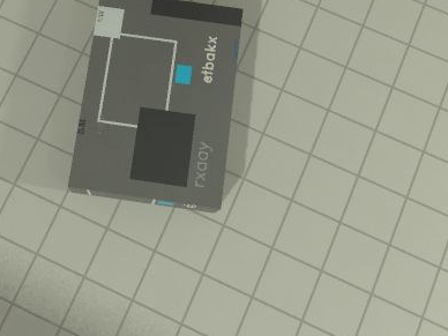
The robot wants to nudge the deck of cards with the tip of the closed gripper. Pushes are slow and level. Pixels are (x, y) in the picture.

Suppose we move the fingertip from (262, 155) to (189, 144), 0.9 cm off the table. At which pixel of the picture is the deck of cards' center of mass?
(157, 100)

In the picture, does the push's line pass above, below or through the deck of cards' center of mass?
Below it

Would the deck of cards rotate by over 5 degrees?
Yes
